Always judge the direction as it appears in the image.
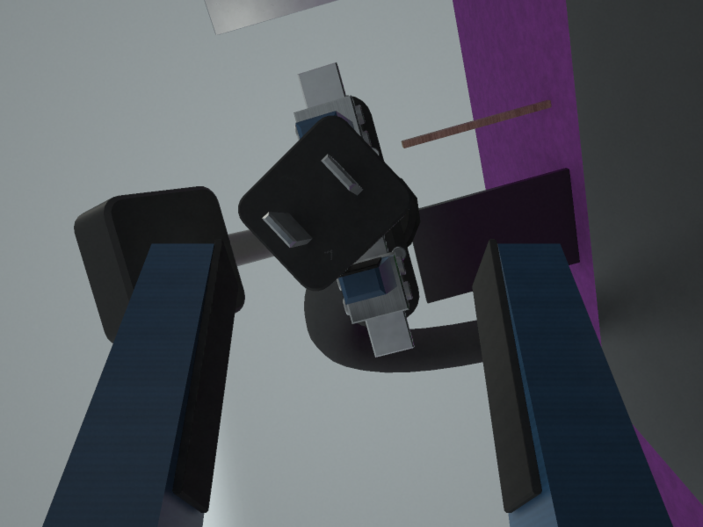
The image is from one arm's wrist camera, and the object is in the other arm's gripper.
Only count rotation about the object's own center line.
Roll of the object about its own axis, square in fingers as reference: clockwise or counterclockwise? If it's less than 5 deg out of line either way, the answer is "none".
Counterclockwise
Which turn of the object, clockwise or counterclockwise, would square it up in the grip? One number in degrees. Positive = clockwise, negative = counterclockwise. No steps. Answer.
28
